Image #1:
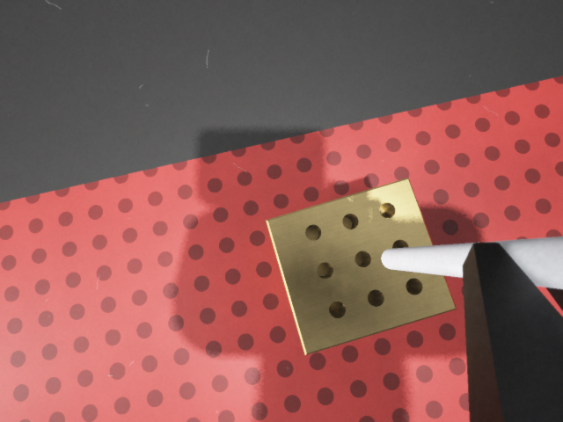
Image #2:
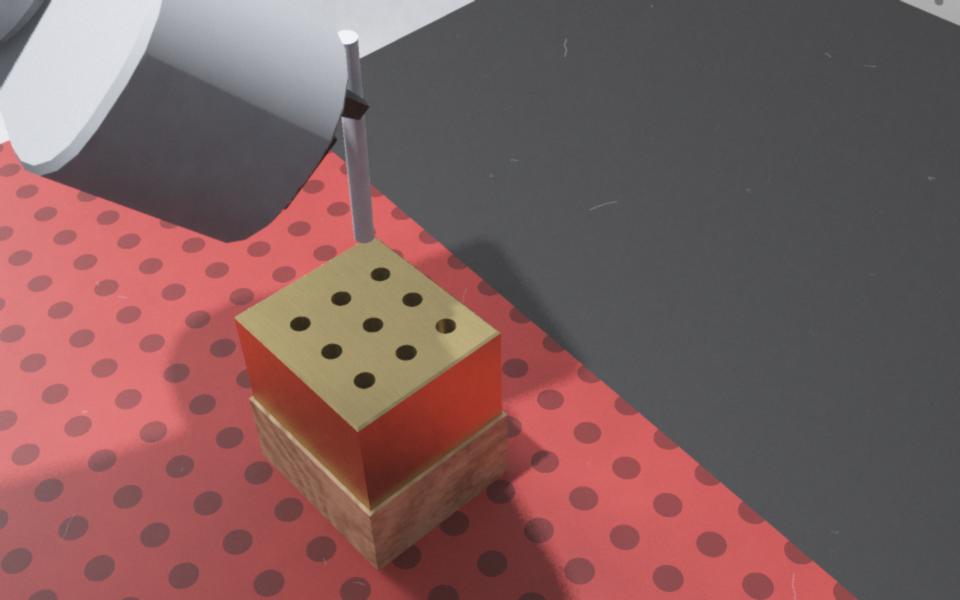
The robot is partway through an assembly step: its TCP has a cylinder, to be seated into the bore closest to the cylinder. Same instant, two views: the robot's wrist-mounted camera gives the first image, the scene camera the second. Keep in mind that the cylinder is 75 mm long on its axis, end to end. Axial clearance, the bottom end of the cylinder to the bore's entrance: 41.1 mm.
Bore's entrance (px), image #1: (362, 259)
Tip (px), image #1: (391, 258)
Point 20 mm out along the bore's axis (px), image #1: (374, 260)
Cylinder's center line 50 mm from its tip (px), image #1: (498, 261)
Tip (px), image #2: (364, 236)
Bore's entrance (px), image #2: (372, 324)
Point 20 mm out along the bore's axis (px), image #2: (367, 283)
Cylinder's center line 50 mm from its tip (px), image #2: (352, 111)
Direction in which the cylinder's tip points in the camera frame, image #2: [-0.01, 0.69, 0.73]
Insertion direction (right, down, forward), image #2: [0.02, 0.71, 0.71]
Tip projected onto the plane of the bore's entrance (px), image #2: (375, 324)
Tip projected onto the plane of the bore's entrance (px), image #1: (362, 257)
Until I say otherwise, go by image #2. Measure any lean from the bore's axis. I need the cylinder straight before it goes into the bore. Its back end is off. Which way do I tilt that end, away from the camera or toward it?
Away from the camera.
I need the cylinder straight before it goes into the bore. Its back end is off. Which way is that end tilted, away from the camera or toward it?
Toward the camera.
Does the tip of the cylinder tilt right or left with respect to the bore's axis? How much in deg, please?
Left, 1 degree
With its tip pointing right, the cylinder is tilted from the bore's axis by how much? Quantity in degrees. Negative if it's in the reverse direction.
-1
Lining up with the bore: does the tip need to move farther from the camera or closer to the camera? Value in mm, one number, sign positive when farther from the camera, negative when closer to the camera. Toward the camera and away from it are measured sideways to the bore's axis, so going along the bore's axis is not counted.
-0.3
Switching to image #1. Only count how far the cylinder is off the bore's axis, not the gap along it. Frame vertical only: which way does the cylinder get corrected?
Toward the bottom
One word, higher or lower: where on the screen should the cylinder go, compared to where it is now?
lower
